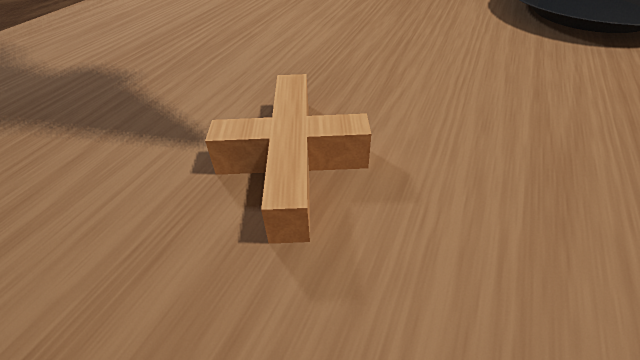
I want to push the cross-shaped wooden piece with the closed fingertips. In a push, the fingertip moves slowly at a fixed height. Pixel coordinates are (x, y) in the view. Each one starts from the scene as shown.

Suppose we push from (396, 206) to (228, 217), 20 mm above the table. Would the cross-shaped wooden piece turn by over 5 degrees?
Yes.

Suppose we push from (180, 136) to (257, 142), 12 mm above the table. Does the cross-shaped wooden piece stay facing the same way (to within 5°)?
Yes.

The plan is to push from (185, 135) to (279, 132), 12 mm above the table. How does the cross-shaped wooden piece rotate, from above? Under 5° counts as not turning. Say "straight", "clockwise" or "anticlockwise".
clockwise

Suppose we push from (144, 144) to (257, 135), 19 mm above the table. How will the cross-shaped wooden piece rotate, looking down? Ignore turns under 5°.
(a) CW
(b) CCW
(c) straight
c

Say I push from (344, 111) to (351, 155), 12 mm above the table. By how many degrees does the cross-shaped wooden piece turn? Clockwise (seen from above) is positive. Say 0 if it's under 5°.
26

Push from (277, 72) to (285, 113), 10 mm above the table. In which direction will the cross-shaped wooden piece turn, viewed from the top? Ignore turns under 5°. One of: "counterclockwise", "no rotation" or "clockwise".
no rotation
